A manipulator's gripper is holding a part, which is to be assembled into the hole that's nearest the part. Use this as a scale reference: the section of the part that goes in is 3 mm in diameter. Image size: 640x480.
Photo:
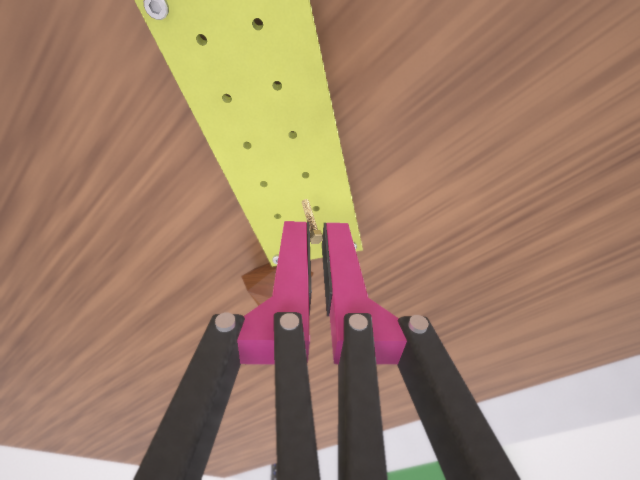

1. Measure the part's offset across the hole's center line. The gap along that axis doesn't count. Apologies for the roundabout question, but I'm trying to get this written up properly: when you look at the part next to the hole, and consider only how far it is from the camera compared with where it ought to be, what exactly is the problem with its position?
It's too far from the camera
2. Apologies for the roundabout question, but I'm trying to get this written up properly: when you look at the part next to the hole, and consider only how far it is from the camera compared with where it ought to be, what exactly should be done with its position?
Move it closer to the camera
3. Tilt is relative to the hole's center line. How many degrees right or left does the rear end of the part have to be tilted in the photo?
11° left.
